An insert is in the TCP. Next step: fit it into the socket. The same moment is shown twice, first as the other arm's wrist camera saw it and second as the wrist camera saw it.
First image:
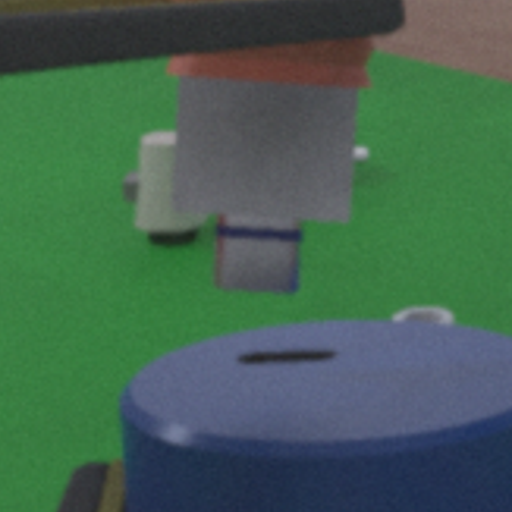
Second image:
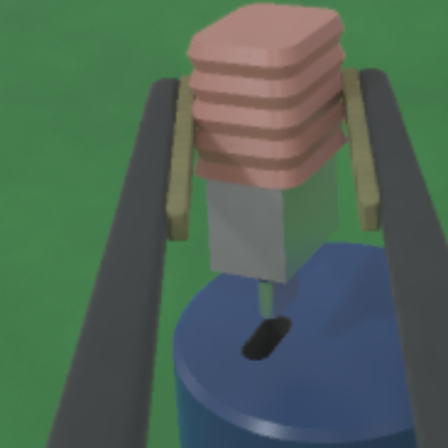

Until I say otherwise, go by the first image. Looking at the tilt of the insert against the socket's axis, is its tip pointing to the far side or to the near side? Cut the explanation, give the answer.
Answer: near side

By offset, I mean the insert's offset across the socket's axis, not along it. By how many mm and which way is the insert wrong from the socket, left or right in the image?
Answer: 3 mm left

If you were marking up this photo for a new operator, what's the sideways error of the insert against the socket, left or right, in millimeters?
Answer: Left, 3 mm

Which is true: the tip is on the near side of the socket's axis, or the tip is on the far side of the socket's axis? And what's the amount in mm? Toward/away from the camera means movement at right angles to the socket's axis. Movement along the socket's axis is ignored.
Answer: 4 mm to the near side

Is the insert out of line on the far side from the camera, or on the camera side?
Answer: On the camera side, 4 mm.

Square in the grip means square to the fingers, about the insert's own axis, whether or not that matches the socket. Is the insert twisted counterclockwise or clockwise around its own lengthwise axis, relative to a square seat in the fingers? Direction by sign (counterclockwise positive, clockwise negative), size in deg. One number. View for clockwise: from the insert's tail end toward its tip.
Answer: -26

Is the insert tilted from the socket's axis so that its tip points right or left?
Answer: left

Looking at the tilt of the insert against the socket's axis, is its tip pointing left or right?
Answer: left

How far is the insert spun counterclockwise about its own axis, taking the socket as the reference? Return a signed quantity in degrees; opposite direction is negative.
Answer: 2
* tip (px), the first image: (255, 289)
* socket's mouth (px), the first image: (287, 356)
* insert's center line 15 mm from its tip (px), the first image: (264, 146)
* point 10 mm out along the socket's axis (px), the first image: (282, 265)
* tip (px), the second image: (279, 304)
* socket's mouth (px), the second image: (267, 337)
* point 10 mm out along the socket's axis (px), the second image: (264, 277)
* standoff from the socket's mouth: 8 mm
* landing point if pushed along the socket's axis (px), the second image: (281, 355)
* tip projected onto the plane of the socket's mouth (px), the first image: (259, 367)

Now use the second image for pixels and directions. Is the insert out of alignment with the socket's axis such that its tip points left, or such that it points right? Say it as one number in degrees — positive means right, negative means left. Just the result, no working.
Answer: 0

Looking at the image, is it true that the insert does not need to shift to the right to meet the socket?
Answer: Yes
